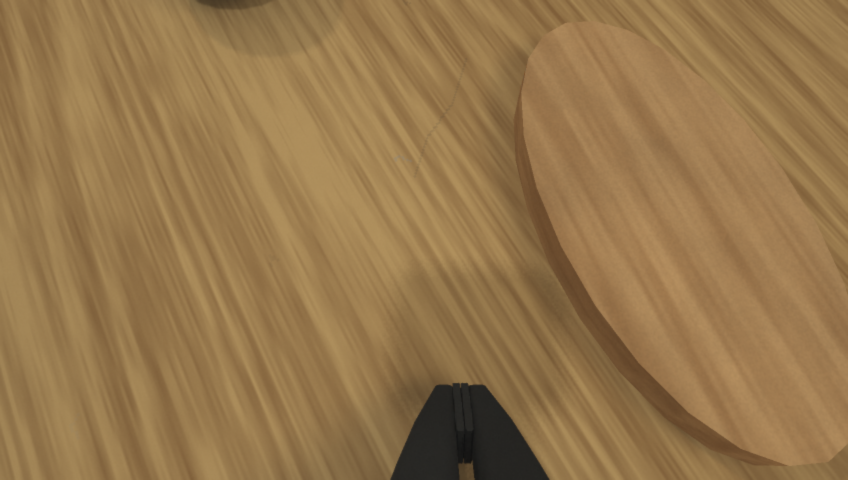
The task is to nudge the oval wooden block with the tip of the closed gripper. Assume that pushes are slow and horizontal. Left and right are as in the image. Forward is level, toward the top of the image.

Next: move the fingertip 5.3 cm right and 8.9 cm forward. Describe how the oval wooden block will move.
It slides, and turns clockwise by about 30° (seen from above).

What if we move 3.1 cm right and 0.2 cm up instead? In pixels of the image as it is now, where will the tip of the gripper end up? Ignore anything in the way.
(589, 398)

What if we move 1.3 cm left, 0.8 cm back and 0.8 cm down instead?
(404, 433)

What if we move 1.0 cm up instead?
(462, 394)
